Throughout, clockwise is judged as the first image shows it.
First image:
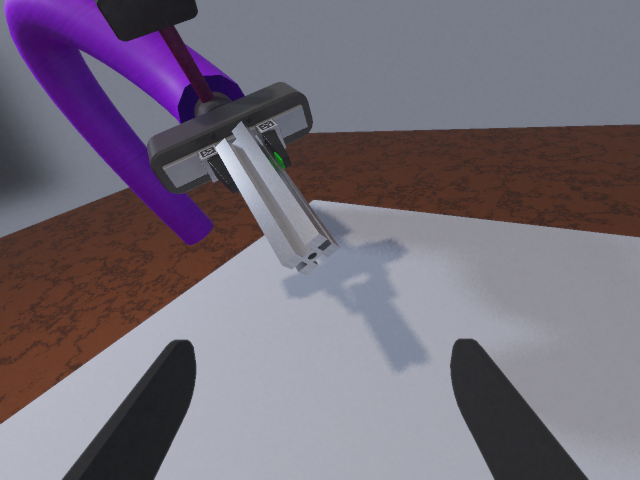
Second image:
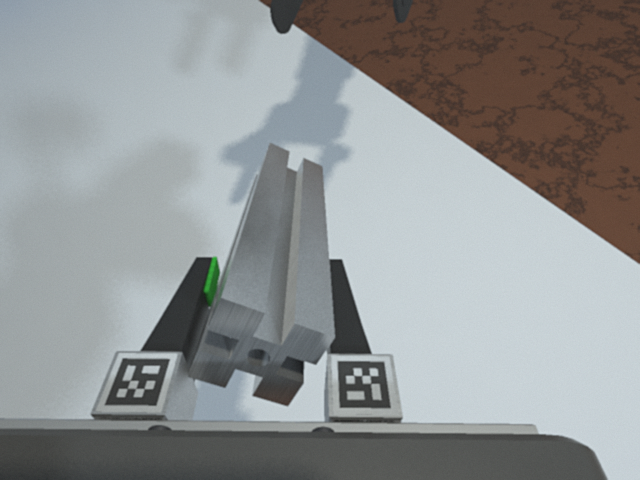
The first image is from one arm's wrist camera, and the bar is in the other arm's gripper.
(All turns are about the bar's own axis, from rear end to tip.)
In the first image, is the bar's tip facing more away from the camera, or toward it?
Toward
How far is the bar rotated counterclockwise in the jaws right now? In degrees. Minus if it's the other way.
24.0
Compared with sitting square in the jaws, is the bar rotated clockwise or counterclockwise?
Counterclockwise
